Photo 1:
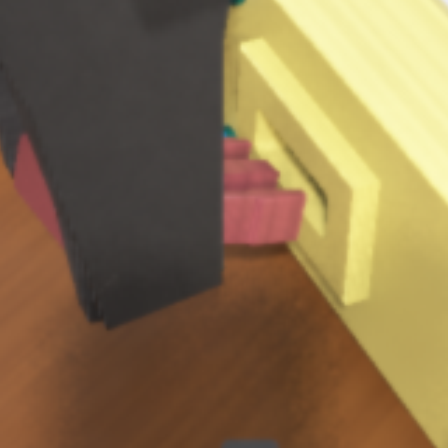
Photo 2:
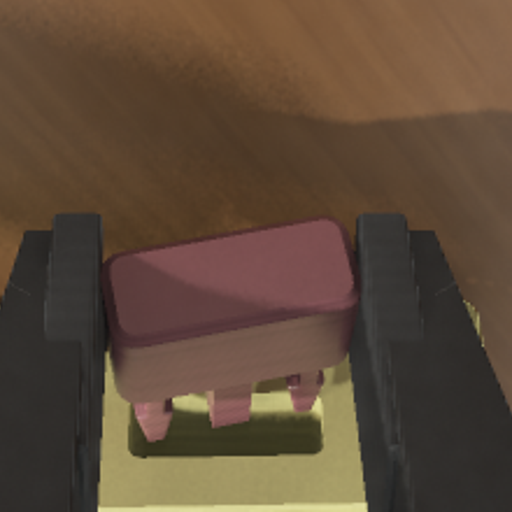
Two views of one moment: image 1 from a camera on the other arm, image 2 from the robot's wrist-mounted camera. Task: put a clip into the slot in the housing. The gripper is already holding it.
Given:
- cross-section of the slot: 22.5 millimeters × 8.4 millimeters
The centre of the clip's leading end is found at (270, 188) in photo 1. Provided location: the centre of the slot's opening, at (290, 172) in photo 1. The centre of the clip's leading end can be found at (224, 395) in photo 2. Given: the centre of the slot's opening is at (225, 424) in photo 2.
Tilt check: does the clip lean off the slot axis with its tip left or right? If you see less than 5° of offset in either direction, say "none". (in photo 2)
none
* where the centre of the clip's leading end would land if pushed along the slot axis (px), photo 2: (224, 410)
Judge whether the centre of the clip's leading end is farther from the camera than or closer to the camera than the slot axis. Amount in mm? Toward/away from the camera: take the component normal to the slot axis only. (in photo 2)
farther, 2 mm
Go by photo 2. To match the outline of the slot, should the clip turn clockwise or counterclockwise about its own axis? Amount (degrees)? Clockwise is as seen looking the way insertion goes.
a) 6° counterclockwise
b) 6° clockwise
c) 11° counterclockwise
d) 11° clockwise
d
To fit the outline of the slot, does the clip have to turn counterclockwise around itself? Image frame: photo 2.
no
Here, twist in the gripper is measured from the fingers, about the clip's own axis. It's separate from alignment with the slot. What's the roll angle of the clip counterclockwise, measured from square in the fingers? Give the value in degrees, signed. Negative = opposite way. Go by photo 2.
11
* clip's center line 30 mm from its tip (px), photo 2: (230, 292)
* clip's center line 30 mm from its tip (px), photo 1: (76, 194)
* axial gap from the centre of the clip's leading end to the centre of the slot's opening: 3 mm
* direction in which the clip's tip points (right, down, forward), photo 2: [0.00, 0.57, 0.82]
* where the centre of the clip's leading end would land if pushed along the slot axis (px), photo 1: (290, 182)
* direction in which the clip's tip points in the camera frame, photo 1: [0.84, -0.01, 0.54]
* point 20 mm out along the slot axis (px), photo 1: (161, 209)
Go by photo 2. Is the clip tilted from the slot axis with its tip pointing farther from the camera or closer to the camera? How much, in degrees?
farther, 15°
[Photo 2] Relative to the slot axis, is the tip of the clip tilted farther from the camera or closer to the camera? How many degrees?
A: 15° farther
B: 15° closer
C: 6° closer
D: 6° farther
A
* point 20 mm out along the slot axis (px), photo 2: (221, 317)
